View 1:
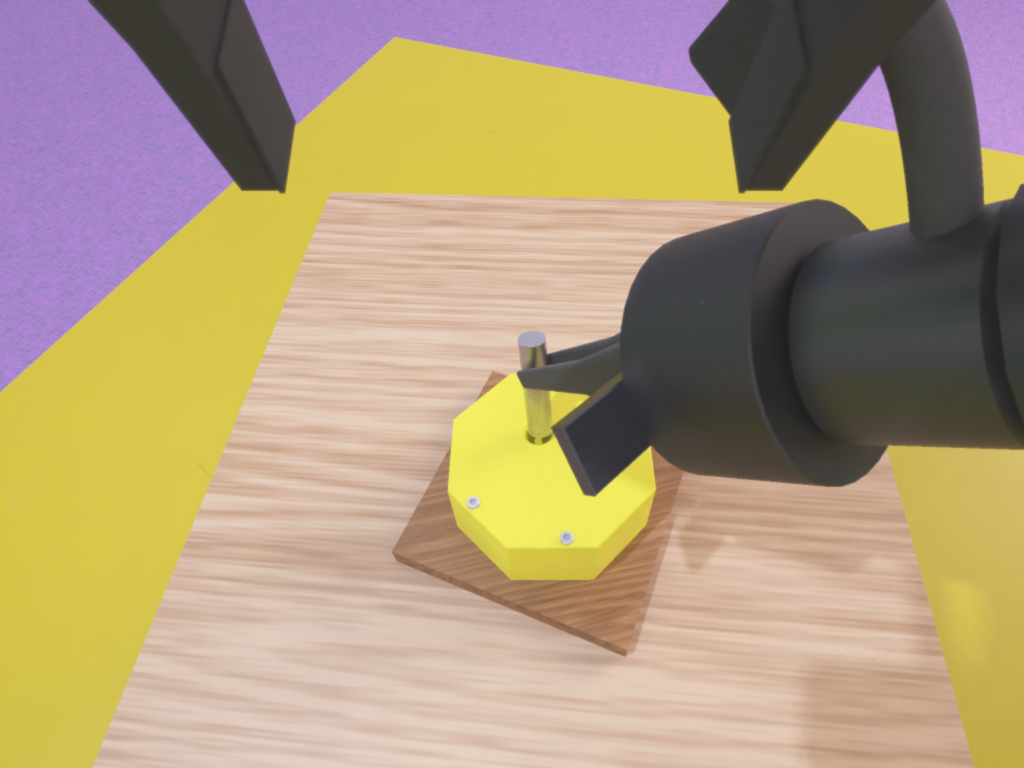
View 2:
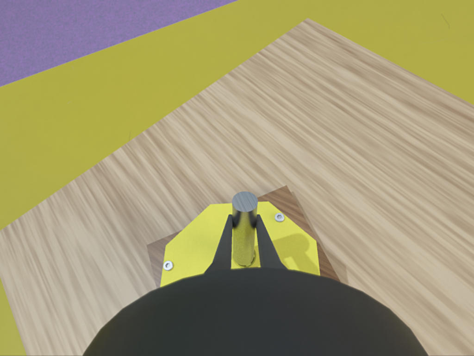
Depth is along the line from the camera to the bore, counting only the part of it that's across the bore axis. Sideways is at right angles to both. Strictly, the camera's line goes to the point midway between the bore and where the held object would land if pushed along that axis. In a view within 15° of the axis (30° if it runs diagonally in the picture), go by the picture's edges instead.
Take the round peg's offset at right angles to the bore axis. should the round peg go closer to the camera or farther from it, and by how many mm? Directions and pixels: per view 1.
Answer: farther from the camera, 1.0 mm

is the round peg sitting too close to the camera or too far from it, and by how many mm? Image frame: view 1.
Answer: too close to the camera, 1.0 mm

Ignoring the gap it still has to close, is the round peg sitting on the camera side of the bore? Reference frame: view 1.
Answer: Yes

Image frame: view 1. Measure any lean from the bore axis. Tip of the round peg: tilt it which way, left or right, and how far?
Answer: 2.8° to the left

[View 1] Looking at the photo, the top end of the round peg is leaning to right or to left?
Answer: left

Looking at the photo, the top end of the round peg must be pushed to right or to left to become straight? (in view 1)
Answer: right

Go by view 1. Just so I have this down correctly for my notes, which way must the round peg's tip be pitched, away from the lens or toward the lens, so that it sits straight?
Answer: Away

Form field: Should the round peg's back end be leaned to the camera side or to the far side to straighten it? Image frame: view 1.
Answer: The back end should be leaned 14.9° to the camera side.

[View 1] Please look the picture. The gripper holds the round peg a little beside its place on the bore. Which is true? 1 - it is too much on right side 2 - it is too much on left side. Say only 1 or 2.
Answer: 1

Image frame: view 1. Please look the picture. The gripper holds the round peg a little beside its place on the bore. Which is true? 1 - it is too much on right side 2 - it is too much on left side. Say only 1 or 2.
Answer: 1
